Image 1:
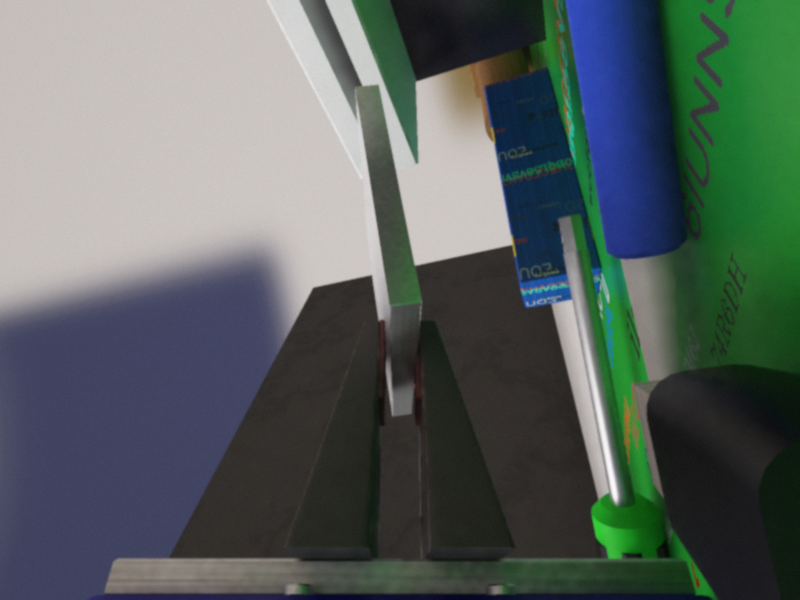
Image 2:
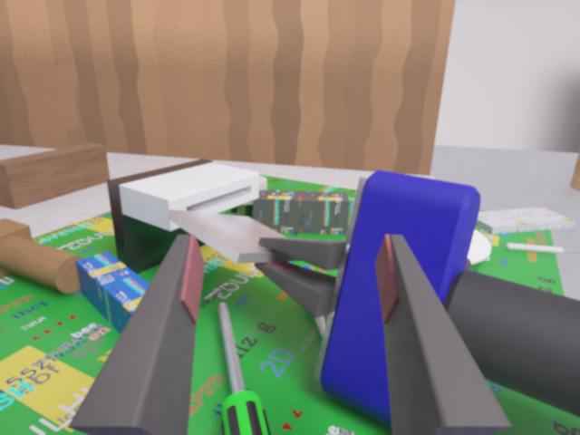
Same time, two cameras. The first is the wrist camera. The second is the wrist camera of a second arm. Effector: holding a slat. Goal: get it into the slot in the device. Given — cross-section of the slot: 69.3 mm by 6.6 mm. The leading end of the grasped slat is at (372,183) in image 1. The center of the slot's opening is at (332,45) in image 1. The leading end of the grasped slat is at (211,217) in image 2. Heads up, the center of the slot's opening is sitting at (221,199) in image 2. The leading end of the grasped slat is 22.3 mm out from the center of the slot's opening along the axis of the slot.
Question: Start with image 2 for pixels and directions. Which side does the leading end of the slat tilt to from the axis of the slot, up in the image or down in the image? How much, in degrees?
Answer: 9° up
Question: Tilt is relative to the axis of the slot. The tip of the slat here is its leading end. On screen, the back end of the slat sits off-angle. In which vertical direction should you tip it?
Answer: Up
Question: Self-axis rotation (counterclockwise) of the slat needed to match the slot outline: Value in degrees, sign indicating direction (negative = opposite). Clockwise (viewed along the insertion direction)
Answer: 19
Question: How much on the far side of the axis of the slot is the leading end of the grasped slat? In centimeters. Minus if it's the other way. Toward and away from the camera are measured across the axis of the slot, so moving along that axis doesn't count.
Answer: -2.95
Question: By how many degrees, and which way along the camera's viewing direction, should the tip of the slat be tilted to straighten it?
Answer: 3° toward the camera
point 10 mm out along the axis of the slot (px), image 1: (330,64)
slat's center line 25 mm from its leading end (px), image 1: (383,247)
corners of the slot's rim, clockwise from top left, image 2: (186,206), (251,185), (251,192), (186,215)
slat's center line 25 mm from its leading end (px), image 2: (235,231)
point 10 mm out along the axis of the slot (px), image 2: (231,201)
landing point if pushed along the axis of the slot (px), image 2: (188,210)
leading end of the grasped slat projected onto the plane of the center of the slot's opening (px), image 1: (374,138)
